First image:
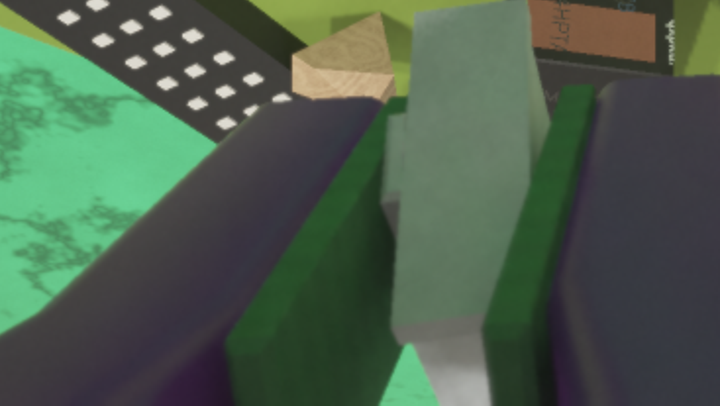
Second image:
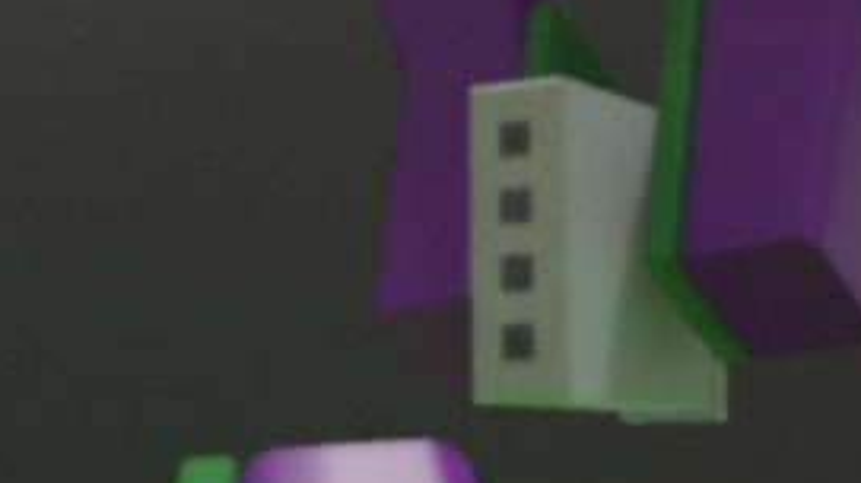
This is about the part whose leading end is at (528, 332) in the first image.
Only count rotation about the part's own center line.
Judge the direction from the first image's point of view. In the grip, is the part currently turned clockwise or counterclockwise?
Counterclockwise
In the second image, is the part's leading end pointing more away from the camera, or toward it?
Toward
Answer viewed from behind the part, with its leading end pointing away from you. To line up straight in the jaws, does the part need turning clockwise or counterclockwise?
Clockwise
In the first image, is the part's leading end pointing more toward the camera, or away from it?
Away
